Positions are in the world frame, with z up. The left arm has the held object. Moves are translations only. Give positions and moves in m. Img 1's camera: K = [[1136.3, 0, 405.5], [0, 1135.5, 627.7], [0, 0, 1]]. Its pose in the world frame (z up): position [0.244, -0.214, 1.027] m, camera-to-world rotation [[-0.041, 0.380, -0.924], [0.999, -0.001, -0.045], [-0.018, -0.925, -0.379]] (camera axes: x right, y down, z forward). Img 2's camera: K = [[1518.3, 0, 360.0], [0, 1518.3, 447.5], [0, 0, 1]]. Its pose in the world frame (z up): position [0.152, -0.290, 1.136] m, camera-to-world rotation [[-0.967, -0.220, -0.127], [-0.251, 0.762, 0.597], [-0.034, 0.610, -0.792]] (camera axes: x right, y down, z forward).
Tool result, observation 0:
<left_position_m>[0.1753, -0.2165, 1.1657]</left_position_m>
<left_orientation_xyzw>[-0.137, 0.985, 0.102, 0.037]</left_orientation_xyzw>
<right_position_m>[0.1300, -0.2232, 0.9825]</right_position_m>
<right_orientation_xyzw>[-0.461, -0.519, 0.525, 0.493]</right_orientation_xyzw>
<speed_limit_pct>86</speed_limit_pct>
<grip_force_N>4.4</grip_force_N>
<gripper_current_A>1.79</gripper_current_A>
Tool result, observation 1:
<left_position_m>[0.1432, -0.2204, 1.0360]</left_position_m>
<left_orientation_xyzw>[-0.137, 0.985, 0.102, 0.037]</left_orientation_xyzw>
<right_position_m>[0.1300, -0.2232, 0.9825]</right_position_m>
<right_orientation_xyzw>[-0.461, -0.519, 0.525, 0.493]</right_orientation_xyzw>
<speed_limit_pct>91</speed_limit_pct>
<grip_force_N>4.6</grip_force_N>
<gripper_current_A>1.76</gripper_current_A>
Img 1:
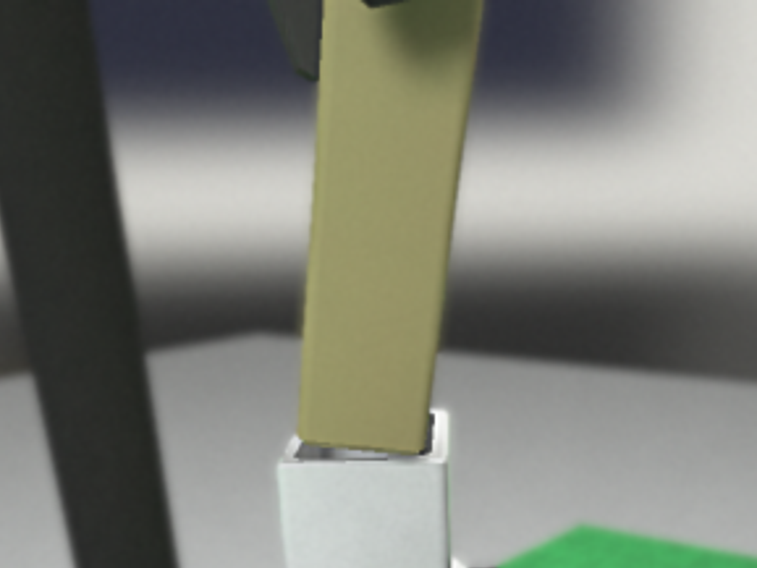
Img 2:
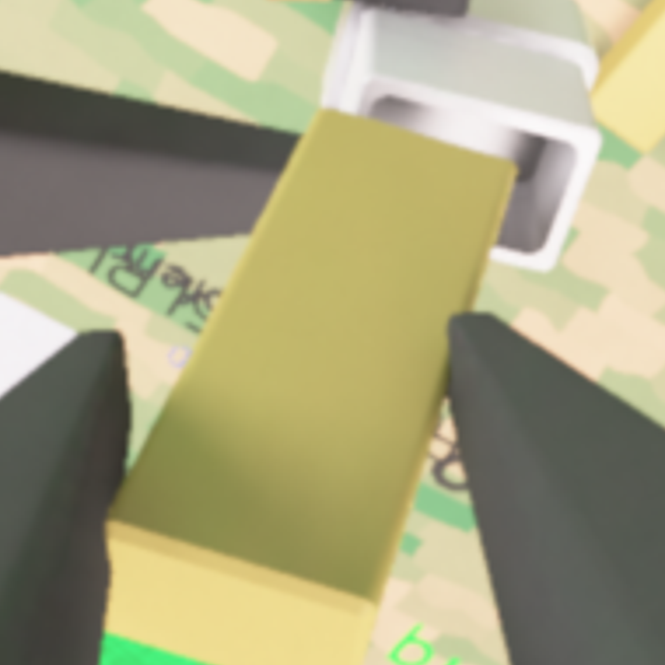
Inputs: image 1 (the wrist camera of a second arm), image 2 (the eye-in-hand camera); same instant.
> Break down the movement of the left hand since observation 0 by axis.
[-0.0321, -0.0039, -0.1297]
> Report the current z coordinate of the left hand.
1.0360 m
